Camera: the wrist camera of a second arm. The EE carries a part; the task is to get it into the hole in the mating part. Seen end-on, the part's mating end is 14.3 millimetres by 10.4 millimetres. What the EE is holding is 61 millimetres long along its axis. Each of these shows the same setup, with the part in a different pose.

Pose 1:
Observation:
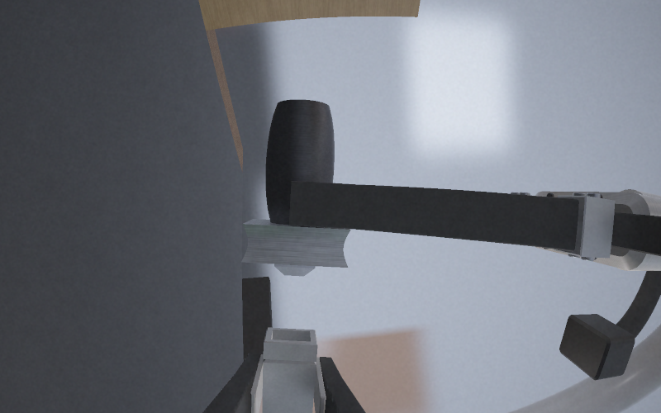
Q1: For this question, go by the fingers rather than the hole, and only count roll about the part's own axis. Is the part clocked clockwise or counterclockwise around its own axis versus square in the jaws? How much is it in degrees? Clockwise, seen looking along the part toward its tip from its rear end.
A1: 0 degrees
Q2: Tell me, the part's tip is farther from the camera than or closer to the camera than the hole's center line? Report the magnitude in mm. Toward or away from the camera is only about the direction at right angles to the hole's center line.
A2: 0.0 mm
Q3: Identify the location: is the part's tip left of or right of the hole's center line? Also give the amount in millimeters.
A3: 0.0 mm
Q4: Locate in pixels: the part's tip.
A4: (294, 274)
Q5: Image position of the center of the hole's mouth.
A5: (291, 335)
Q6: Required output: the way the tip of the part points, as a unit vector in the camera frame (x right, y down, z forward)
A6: [-0.05, 0.99, 0.11]

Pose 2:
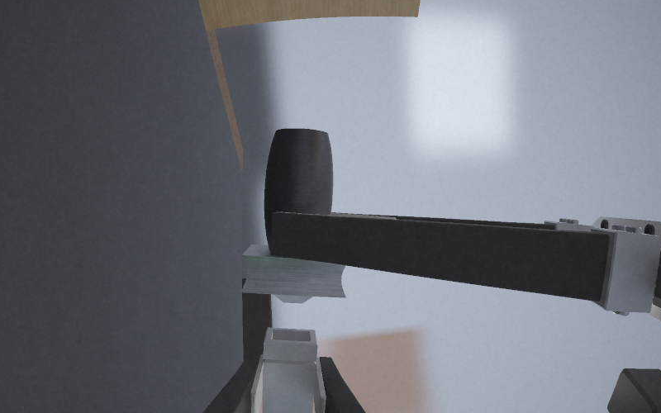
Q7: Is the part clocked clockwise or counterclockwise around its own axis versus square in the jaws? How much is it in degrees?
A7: Counterclockwise, 19 degrees
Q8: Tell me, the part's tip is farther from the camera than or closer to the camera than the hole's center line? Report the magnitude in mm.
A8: 0.0 mm
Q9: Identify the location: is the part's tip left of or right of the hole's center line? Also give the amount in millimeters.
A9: Right, 0.1 mm
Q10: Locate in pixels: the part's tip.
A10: (293, 301)
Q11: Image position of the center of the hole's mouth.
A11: (291, 335)
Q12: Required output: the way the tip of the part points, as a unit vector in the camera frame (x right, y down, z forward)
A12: [-0.05, 0.99, 0.11]
